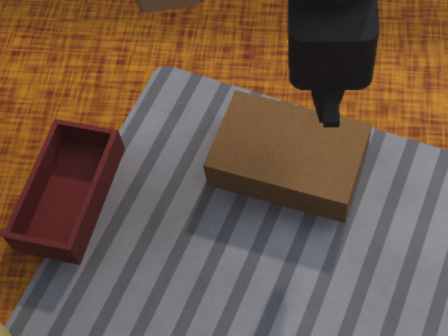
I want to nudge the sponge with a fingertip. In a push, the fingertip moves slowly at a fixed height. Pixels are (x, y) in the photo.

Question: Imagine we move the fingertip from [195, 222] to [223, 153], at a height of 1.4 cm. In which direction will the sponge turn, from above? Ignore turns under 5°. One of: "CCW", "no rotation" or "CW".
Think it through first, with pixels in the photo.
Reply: In the photo, it goes mostly up.
The center of mass is at [288, 155].
The push's line passes left of the center of mass.
Pushing up, left of the center of mass, turns it clockwise.
Answer: CW
